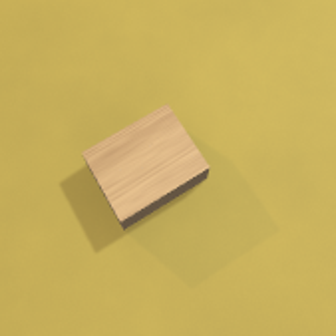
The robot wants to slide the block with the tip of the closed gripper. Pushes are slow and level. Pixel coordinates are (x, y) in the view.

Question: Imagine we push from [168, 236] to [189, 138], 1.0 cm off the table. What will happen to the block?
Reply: It slides, and turns counterclockwise by about 35° (seen from above).
